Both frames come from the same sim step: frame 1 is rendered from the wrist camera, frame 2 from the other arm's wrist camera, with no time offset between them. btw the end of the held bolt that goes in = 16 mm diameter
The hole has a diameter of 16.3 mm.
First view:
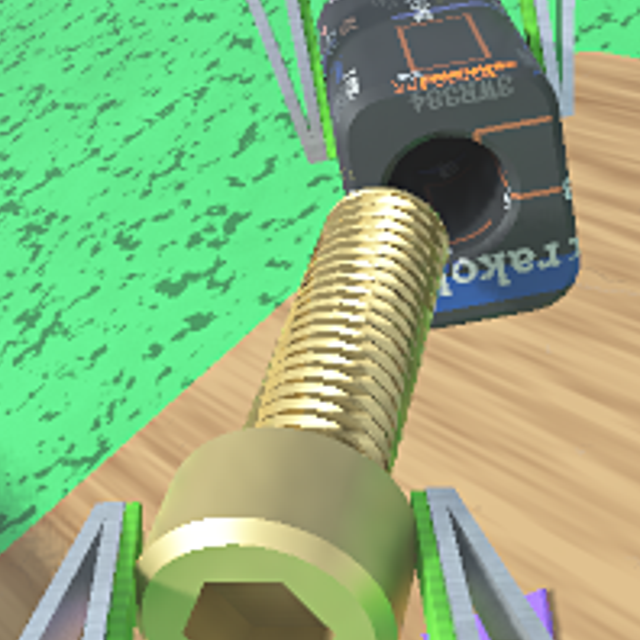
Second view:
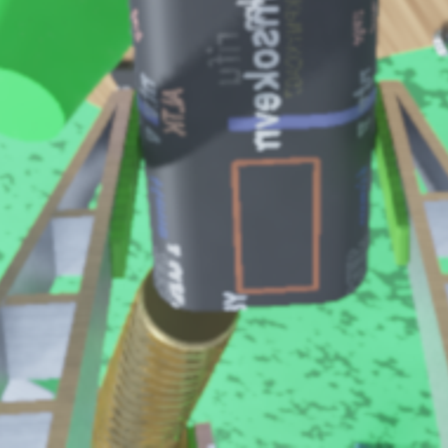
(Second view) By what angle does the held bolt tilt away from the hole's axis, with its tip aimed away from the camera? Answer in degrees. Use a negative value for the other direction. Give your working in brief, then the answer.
Tip at (191, 297)
30 mm back along its center line: (147, 396)
If it were straight, that would be at (200, 425)
The difference has a component of 28.2 px farther from the camera
At about 5.46 px/mm, that's 28.2 / 5.46 = 5.2 mm
Its rear end leans asin(5.2 / 30) = 10° that way, so its tip points closer to the camera
Answer: -10
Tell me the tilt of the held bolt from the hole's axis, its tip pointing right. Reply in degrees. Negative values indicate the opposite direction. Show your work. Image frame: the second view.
Tip at (191, 297)
30 mm back along its center line: (147, 396)
If it were straight, that would be at (200, 425)
The difference has a component of 51.9 px left
At about 6.32 px/mm, that's 51.9 / 6.32 = 8.2 mm
Its rear end leans asin(8.2 / 30) = 16° that way, so its tip points right
Answer: 16
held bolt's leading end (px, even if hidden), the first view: (386, 238)
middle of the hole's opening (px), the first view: (449, 198)
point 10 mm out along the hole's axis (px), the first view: (458, 225)
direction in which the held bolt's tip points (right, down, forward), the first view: [0.18, -0.52, 0.83]
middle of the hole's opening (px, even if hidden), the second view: (251, 223)
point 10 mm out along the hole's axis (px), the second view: (252, 271)
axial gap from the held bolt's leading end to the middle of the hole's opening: 13.3 mm
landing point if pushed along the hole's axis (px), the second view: (186, 233)
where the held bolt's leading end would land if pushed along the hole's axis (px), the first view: (378, 201)
